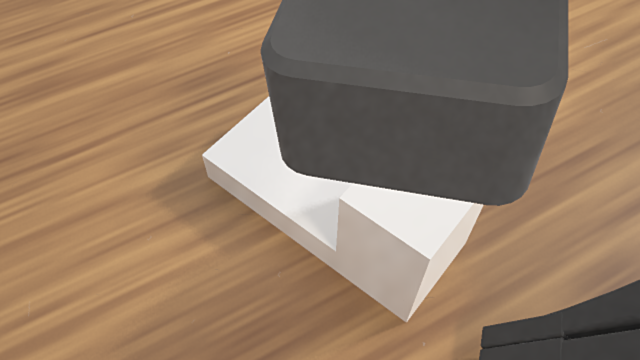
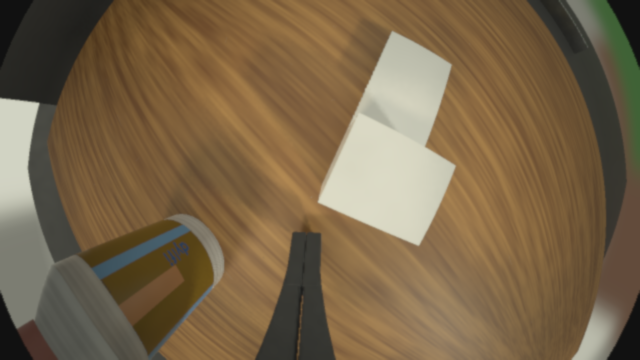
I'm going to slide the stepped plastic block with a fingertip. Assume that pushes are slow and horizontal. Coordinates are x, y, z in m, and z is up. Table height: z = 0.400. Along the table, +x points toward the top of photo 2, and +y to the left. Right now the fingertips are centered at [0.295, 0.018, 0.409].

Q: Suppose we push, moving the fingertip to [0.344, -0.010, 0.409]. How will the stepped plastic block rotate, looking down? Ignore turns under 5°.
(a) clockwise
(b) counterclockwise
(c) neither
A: a

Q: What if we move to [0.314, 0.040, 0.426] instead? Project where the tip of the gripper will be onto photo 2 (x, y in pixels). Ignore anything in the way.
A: [255, 211]

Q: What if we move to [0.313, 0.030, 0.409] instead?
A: [284, 206]
